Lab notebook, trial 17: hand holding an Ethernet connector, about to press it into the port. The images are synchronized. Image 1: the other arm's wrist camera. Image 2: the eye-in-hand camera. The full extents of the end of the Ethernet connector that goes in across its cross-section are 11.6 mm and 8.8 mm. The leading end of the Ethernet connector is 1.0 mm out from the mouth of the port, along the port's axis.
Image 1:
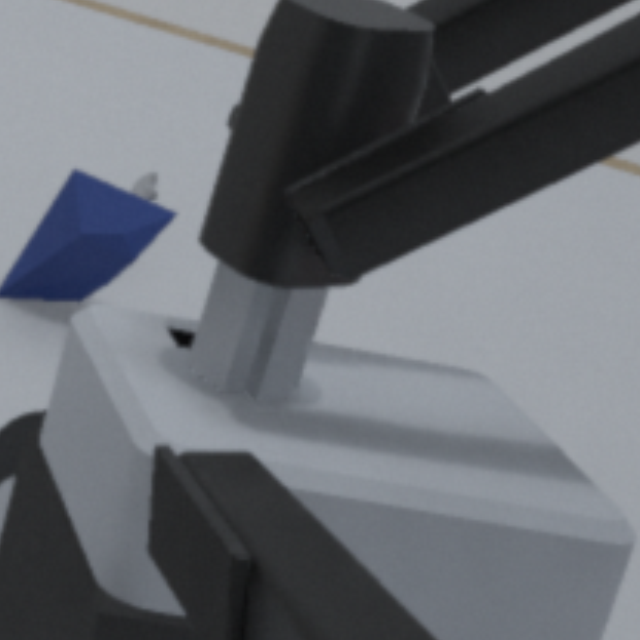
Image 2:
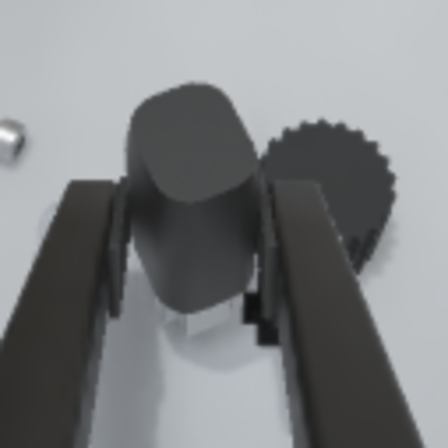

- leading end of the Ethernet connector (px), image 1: (241, 377)
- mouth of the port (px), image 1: (217, 345)
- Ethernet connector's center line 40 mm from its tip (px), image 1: (342, 59)
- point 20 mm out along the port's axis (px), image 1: (260, 193)
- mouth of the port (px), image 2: (279, 309)
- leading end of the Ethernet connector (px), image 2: (192, 295)
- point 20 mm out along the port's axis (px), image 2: (298, 252)
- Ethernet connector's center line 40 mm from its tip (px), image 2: (193, 164)
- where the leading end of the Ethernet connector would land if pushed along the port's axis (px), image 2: (191, 298)
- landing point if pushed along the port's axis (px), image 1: (239, 385)
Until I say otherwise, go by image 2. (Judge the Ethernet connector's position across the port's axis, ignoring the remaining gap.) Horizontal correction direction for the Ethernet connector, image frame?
right
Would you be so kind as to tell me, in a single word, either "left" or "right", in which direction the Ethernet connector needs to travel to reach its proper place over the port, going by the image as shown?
right
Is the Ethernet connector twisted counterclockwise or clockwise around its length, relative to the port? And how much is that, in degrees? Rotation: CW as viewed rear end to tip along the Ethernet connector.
counterclockwise, 27°
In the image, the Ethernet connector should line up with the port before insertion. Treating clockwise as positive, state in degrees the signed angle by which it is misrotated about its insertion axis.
-27°
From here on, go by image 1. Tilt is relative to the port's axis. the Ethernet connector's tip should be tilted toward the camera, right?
yes
